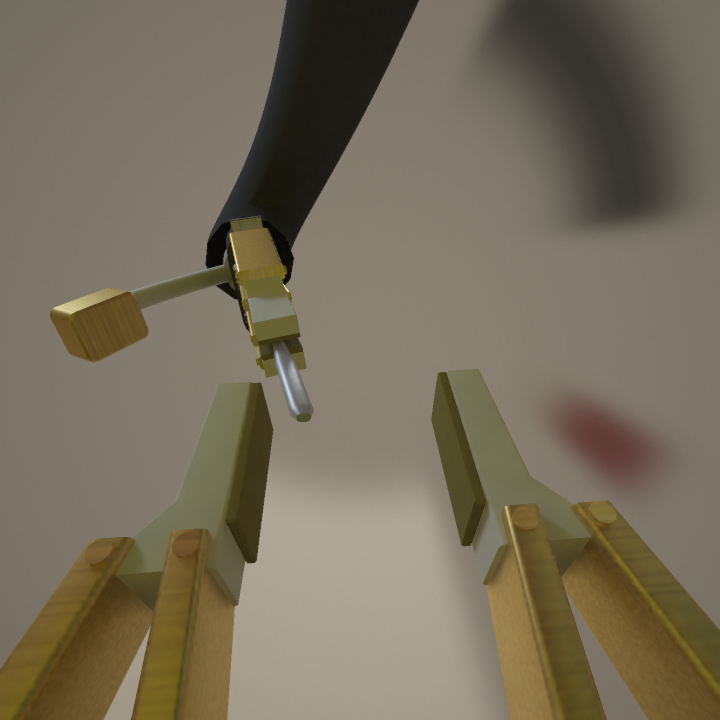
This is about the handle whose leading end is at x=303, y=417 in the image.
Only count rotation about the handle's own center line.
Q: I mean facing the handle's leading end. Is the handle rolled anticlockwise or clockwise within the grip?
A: Clockwise

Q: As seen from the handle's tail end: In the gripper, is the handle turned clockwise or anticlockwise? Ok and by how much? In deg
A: Anticlockwise, 14 deg

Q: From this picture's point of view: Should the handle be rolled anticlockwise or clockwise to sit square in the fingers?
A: Anticlockwise
